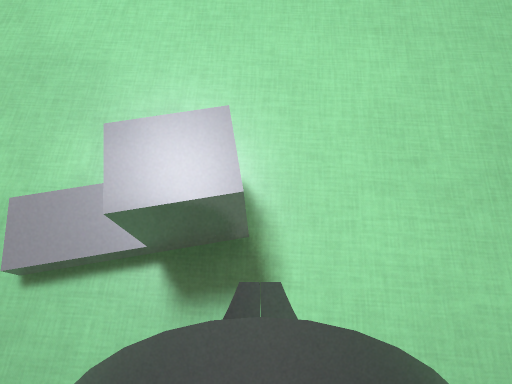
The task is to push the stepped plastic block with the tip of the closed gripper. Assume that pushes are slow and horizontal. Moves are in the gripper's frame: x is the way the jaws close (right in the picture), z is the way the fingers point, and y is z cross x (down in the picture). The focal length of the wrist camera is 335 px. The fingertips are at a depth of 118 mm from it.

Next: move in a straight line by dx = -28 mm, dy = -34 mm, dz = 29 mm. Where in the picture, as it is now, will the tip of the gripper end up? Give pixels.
(190, 178)

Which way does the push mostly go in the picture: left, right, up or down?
up

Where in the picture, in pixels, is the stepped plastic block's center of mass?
(160, 198)

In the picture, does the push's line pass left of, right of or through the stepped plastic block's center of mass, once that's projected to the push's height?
Right of it

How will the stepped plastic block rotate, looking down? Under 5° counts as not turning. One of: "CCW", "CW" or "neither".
CCW

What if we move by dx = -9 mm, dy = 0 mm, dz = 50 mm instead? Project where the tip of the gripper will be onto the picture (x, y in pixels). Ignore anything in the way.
(242, 233)
